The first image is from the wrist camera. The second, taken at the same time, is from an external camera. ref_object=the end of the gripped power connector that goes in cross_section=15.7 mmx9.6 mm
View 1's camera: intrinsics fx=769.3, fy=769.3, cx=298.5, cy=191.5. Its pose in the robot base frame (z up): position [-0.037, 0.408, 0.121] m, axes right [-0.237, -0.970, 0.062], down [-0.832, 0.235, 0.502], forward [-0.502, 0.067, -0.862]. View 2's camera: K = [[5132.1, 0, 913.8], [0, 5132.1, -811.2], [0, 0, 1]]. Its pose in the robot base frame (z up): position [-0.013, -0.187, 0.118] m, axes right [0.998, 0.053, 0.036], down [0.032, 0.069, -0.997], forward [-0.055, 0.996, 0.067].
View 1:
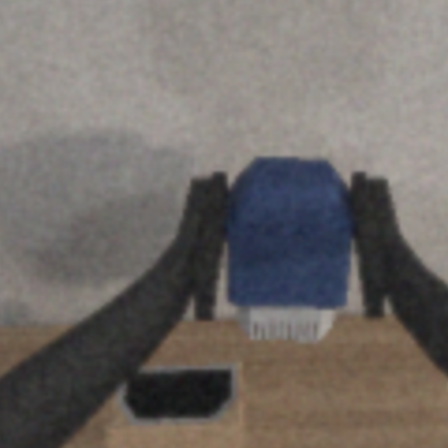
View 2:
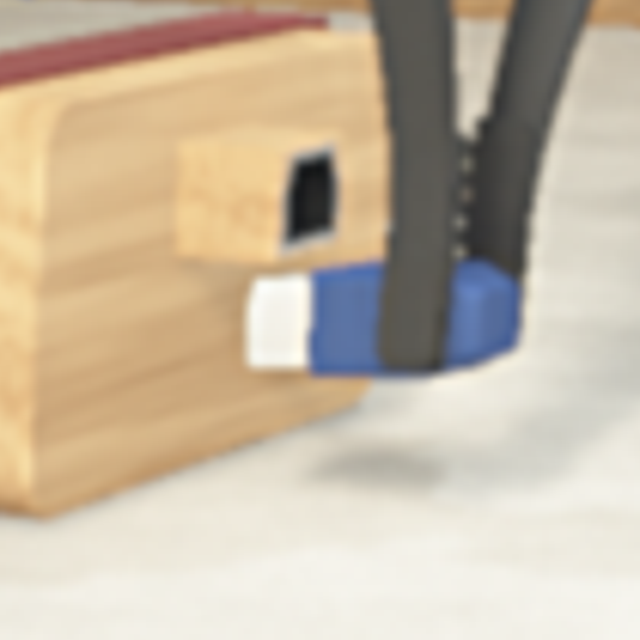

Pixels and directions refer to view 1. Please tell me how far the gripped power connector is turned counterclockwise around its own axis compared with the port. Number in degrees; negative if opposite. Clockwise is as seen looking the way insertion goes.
-3.0
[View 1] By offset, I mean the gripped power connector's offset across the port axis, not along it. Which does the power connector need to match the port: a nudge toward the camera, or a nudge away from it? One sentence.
It needs a nudge toward the camera.
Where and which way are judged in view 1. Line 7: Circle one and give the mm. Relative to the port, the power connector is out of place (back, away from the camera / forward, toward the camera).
Back, away from the camera, 11 mm
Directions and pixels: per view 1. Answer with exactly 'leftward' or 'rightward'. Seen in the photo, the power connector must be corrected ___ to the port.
leftward
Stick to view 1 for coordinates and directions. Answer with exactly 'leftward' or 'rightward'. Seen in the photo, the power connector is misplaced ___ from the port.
rightward
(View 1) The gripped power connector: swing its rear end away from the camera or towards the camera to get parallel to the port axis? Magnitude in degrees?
away, 4.0°
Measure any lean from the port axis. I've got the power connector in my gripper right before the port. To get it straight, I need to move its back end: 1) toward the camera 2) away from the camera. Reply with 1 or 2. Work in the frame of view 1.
2
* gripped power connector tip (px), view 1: [284, 320]
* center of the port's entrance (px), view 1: [177, 393]
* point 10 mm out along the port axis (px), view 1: [173, 343]
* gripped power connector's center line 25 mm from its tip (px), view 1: [290, 194]
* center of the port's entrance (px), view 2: [310, 197]
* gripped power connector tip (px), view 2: [276, 317]
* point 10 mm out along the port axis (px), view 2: [386, 203]
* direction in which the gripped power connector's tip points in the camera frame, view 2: [-0.95, 0.06, 0.32]
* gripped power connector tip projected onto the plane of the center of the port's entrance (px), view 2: [248, 314]
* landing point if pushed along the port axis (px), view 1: [284, 337]
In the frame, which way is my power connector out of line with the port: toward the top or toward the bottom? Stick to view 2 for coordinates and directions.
bottom
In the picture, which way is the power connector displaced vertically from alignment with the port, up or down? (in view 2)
Down
